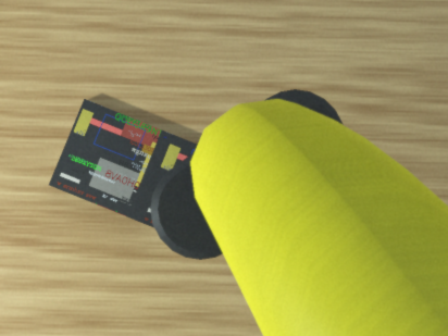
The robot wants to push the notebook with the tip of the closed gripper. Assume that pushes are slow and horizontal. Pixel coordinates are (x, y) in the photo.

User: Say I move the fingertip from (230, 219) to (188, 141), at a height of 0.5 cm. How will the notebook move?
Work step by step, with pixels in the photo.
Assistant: In the photo, it goes mostly up.
The center of mass is at (134, 169).
The push's line passes right of the center of mass.
Pushing up, right of the center of mass, turns it counterclockwise.
Answer: It slides, and turns counterclockwise by about 25° (seen from above).
